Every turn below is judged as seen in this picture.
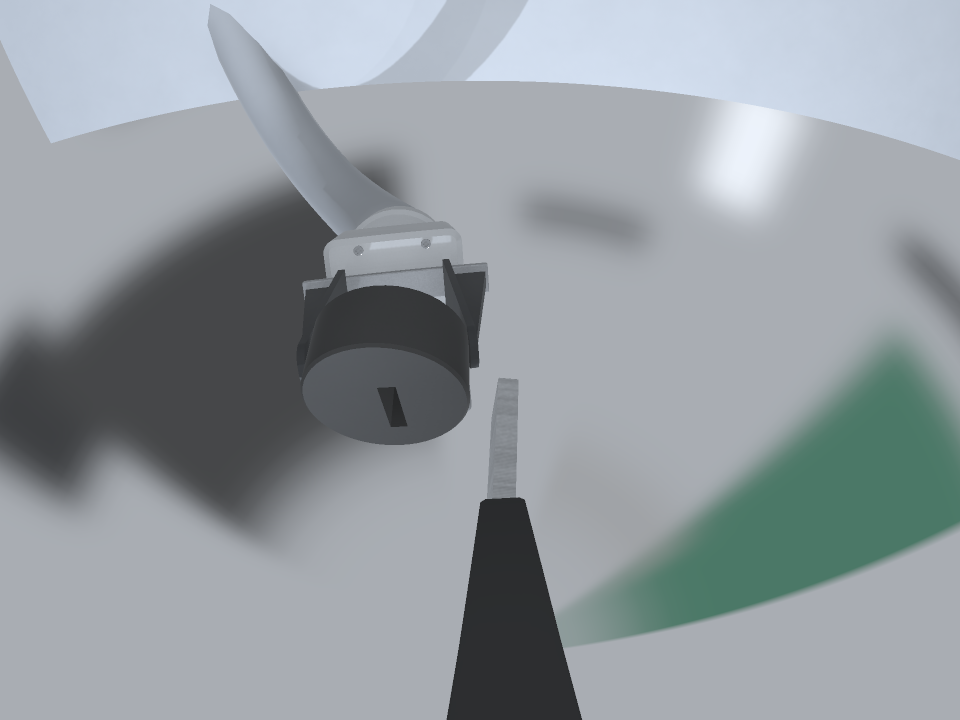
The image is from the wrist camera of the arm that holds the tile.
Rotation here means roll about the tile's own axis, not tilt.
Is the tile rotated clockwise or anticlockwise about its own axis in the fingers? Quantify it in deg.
Clockwise, 7 degrees
